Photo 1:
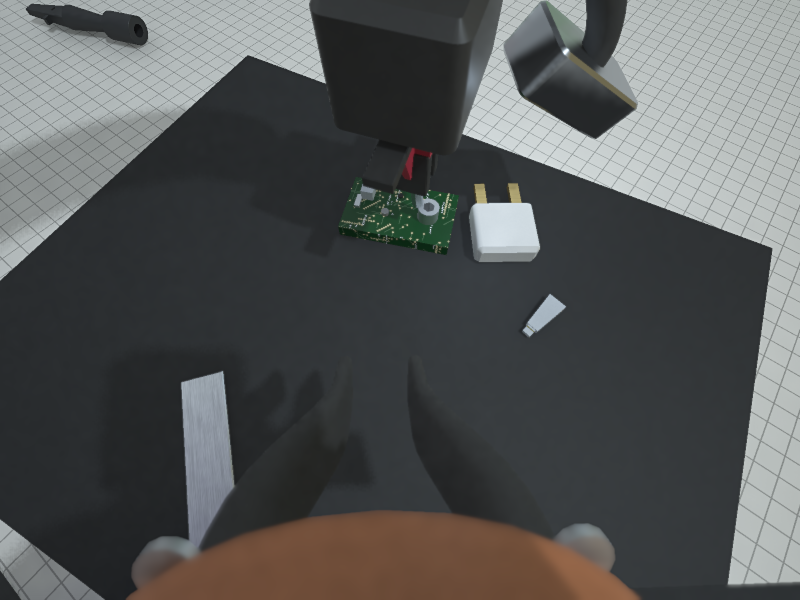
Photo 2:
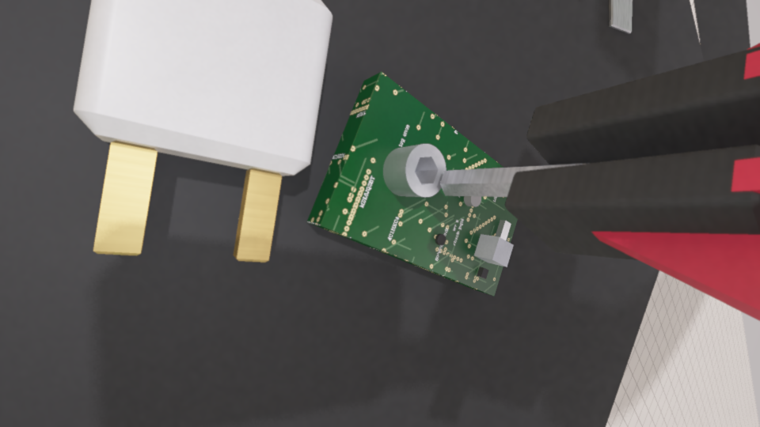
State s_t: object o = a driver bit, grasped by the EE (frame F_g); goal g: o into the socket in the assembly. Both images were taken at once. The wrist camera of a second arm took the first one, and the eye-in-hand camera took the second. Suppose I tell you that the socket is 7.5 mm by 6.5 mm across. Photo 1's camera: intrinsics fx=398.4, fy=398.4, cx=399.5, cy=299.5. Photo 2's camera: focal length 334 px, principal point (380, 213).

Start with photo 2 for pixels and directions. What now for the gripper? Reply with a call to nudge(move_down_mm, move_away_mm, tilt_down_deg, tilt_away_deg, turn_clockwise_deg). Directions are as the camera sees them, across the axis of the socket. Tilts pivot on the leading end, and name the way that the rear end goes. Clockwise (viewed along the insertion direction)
nudge(-3.2, -6.0, 0, -8, -1)
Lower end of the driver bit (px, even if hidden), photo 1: (418, 203)
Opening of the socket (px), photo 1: (428, 207)
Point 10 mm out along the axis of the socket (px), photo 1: (430, 195)
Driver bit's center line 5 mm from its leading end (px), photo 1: (417, 198)
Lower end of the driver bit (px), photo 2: (447, 182)
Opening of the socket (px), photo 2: (426, 170)
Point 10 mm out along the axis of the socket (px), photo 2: (457, 168)
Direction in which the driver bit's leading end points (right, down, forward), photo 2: [-0.65, -0.06, 0.76]
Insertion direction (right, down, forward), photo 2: [-0.55, -0.07, 0.83]
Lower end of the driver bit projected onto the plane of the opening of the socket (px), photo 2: (444, 182)
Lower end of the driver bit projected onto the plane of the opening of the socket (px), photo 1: (417, 204)

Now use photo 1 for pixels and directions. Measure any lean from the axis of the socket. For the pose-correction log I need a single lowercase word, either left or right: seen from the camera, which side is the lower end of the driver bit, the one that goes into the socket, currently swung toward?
right

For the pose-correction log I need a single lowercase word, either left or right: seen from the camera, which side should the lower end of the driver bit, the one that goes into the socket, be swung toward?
left

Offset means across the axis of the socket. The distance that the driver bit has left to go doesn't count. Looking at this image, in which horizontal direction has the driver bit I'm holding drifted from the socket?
To the left.

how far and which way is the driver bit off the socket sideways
6.7 mm left
